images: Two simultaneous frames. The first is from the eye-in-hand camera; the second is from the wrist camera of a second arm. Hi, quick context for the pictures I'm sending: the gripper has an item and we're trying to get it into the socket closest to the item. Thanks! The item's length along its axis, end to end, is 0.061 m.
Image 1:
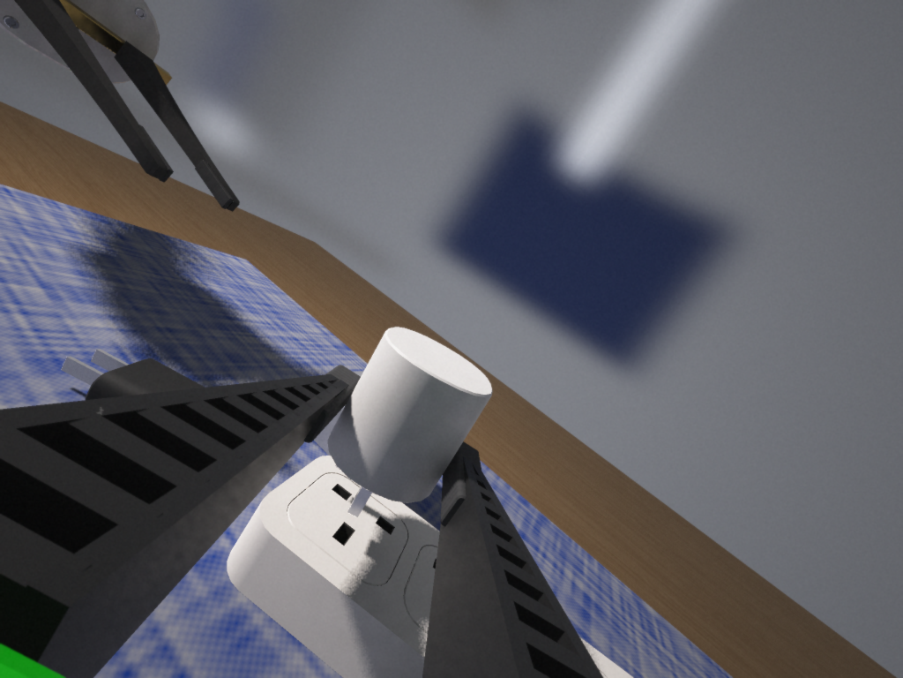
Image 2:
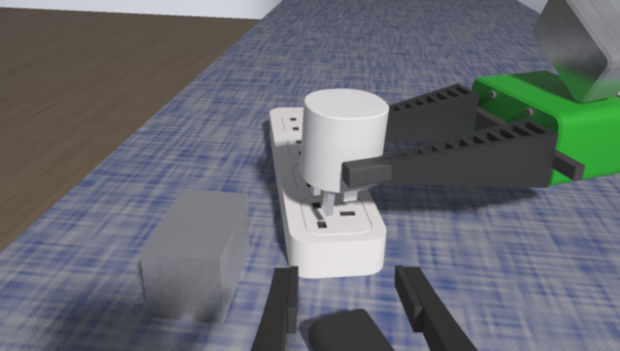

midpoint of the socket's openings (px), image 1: (353, 521)
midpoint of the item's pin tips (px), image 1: (361, 495)
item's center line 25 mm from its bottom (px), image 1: (392, 442)
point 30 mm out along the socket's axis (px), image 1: (394, 460)
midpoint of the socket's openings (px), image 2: (335, 214)
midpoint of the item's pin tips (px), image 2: (336, 201)
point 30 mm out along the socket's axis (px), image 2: (337, 168)
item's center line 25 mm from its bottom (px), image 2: (340, 163)
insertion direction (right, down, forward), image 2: [-0.03, 0.90, 0.43]
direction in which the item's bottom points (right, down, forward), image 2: [-0.06, 0.88, 0.47]
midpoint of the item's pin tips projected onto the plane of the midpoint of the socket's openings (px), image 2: (335, 216)
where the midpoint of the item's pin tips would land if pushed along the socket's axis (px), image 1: (346, 516)
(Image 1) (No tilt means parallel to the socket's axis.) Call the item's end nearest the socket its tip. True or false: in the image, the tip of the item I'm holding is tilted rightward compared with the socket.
True
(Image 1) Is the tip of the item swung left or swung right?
It's swung right.
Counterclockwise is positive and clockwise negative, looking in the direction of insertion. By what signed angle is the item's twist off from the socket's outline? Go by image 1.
+10°
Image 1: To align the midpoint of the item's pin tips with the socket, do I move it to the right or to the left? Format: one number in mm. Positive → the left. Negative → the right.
-3.0
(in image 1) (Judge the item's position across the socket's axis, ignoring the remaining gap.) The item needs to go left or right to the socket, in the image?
Right
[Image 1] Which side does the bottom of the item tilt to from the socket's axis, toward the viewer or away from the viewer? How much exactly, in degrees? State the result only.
away, 1°
